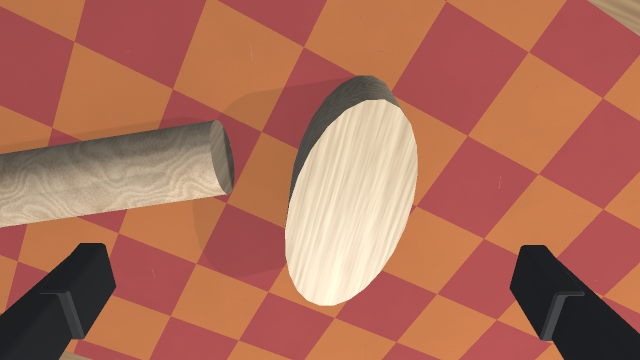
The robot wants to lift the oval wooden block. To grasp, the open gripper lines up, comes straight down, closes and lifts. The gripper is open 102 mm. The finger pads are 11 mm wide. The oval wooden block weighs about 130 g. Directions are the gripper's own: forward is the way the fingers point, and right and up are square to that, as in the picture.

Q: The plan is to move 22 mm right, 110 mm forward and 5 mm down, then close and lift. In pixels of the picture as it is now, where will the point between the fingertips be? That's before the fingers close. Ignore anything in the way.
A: (359, 132)

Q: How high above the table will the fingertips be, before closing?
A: 16 mm

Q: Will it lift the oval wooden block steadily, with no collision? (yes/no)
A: yes

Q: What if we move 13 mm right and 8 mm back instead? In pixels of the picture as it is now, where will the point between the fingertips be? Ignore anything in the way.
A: (369, 286)

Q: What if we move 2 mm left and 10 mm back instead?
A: (304, 293)

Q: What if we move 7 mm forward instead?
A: (314, 248)

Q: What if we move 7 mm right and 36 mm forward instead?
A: (336, 196)

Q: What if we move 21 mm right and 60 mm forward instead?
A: (368, 167)

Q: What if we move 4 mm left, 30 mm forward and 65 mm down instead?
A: (303, 351)

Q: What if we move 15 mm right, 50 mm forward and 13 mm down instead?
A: (355, 208)

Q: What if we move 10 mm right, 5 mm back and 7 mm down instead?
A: (351, 301)
